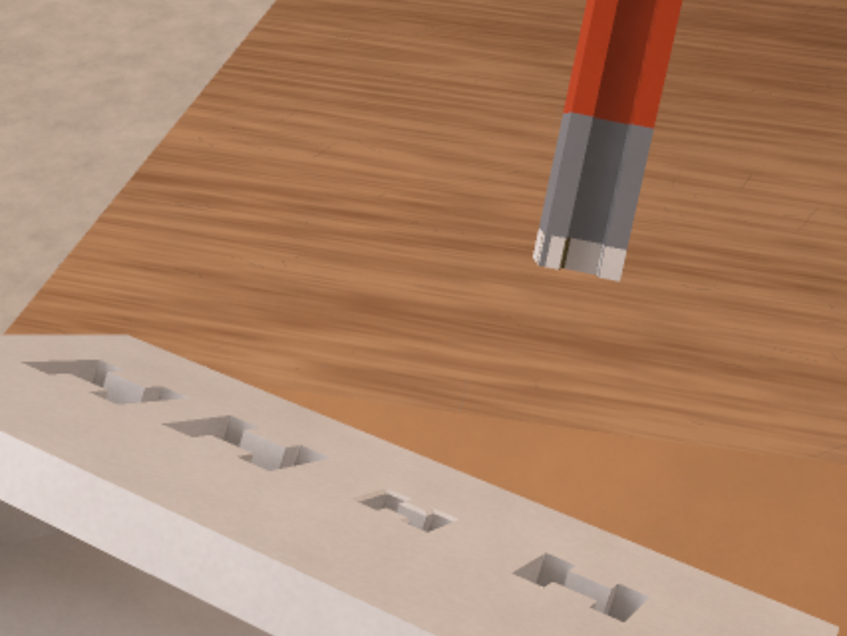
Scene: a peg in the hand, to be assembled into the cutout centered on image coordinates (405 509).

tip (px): (574, 269)
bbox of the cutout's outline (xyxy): [357, 490, 453, 529]
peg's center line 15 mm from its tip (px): (604, 131)
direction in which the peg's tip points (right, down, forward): [-0.19, 0.97, 0.16]
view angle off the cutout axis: 74.6°
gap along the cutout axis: 32 mm
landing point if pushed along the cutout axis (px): (484, 544)
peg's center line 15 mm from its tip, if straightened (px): (618, 134)
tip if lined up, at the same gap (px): (491, 241)
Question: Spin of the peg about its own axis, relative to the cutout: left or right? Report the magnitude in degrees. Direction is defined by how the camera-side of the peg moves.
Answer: 23.2° right
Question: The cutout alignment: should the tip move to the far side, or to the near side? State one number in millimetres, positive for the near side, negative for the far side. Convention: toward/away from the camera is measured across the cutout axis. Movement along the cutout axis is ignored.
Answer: -4
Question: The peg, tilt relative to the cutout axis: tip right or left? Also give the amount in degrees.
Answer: 6.0° right
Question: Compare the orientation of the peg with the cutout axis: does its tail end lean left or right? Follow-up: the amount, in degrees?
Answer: 6.0° left
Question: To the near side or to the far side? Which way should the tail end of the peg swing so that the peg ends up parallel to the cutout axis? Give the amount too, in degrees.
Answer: 2.5° to the far side
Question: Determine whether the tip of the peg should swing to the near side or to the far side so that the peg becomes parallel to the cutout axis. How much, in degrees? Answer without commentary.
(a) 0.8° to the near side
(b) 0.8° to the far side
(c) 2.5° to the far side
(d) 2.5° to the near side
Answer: d
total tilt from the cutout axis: 6.5°
